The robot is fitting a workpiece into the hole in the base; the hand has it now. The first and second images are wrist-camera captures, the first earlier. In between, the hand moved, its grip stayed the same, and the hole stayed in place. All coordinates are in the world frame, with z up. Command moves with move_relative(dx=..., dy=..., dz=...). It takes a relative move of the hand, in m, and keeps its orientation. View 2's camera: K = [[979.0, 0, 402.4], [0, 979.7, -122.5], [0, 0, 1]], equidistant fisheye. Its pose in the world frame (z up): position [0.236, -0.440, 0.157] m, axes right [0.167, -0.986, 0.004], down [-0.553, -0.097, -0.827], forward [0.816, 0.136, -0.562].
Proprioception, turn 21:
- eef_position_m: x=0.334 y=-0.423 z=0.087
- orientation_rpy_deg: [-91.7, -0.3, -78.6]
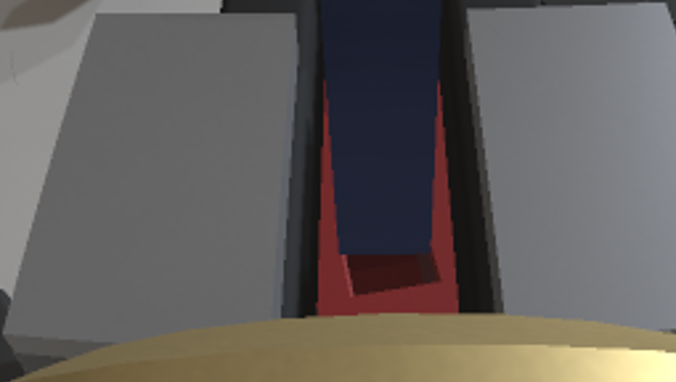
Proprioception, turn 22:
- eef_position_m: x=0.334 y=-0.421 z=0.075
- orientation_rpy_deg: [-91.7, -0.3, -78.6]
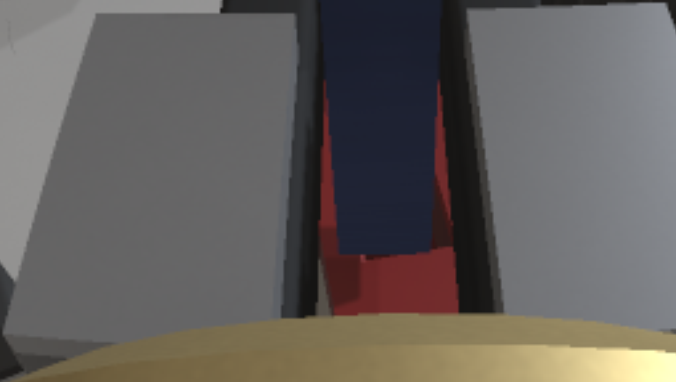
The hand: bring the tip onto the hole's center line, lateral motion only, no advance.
move_relative(dx=0.005, dy=-0.002, dz=0.000)
